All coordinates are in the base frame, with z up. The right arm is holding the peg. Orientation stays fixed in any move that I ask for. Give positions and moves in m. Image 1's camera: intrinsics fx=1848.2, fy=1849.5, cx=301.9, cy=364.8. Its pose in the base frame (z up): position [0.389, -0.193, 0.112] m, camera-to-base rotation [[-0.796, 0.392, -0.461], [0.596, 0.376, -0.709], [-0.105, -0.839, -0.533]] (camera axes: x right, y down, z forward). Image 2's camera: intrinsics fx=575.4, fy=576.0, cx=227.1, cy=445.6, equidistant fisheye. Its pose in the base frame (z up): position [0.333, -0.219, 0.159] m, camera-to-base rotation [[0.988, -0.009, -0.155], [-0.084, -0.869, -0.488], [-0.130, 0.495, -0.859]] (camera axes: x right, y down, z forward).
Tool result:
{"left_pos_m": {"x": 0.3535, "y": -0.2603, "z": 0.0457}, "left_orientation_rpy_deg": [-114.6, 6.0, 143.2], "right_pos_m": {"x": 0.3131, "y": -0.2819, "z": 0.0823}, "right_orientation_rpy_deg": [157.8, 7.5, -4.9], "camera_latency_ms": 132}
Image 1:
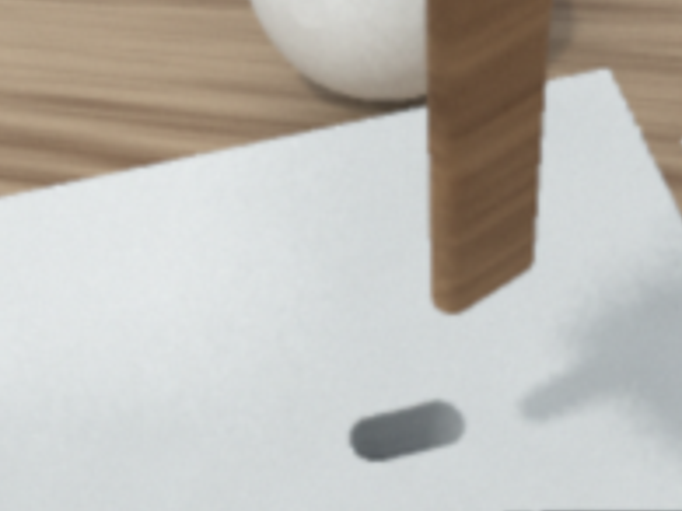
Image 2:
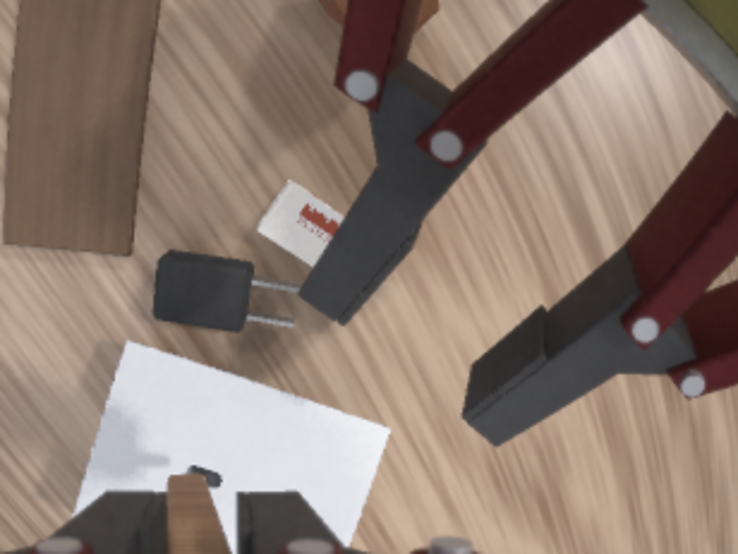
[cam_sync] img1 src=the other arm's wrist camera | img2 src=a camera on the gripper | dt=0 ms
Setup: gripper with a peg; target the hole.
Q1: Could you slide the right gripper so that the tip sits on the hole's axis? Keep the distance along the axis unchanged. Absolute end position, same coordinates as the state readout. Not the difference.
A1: {"x": 0.3171, "y": -0.2847, "z": 0.0828}
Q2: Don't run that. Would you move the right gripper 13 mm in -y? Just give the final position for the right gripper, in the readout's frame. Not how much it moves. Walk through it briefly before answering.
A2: Now at {"x": 0.3131, "y": -0.2819, "z": 0.0823}
Move by {"x": 0.0000, "y": -0.0130, "z": 0.0000}
x: 0.3131 + 0.0000 = 0.3131
y: -0.2819 - 0.0130 = -0.2949
z: 0.0823 + 0.0000 = 0.0823
Answer: {"x": 0.3131, "y": -0.2949, "z": 0.0823}
